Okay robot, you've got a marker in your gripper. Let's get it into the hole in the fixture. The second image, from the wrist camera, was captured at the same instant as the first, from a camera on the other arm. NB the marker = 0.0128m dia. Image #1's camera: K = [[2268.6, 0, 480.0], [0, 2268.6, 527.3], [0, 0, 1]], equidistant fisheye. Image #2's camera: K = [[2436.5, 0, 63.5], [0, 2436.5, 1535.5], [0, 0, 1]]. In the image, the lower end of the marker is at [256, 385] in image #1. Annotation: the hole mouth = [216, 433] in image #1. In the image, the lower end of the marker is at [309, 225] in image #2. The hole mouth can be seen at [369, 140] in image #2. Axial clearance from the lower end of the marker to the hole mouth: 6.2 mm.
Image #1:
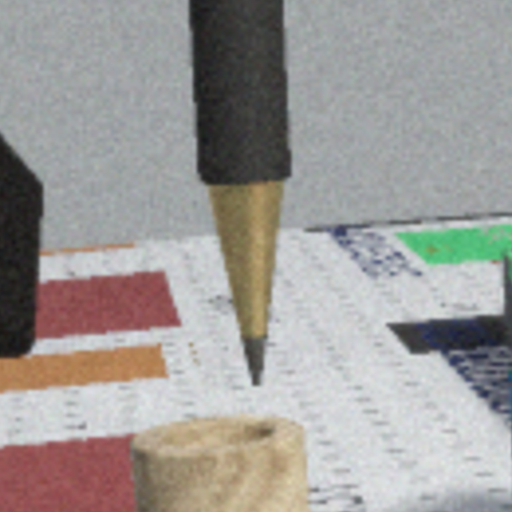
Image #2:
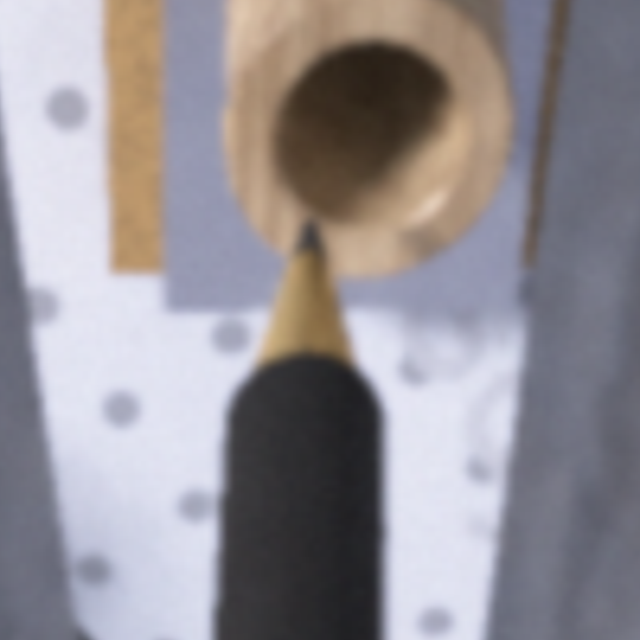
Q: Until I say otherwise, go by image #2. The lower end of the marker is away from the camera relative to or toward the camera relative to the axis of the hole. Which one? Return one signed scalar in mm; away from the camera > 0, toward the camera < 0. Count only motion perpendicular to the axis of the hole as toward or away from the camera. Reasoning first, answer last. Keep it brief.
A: Image #2: leading end at [309, 225], hole at [369, 140]
Image #1: leading end at [256, 385], hole at [216, 433]
Let g be the gap along the axis, d the offset away from image #2's camera, and s the offset to the right in image #2
s ≈ -5.1 mm
In image #2 it looks 5.8 mm out along the axis: 0.46 g + 0.89 d + 0.02 s = 5.8
In image #1 it looks 6.2 mm out along the axis: 0.98 g + 0.19 d + 0.1 s = 6.2
Solving: g = 6.2 mm, d = 3.4 mm
=> +3.4
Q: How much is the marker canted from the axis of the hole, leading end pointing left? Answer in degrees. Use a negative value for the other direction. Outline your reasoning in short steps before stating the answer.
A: Leading end at [309, 225]
50 mm back along its center line: [299, 596]
If it were straight, that would be at [312, 599]
The difference has a component of 12.8 px left
At about 13.66 px/mm, that's 12.8 / 13.66 = 0.9 mm
Its tail end leans asin(0.9 / 50) = 1° that way, so its leading end points right
=> -1
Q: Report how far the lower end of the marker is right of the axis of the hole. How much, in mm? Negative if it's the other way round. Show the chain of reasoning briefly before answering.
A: Leading end at [309, 225], hole at [369, 140]
Gap along the axis ≈ 6.2 mm
Pushed straight in, it lands at [309, 186]
Its miss has a component of 60.7 px left
Scale that way ≈ 11.82 px/mm
Offset = 60.7 / 11.82 = 5.1 mm
=> -5.1
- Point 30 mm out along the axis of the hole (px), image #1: [200, 219]
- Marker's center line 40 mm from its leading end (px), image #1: [240, 97]
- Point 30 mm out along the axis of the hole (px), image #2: [375, 345]
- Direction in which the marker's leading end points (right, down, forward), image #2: [0.07, -0.84, 0.54]
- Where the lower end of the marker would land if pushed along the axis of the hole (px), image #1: [260, 428]
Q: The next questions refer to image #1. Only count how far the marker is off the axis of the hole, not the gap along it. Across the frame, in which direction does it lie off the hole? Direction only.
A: right
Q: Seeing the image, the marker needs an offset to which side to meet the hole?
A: The left
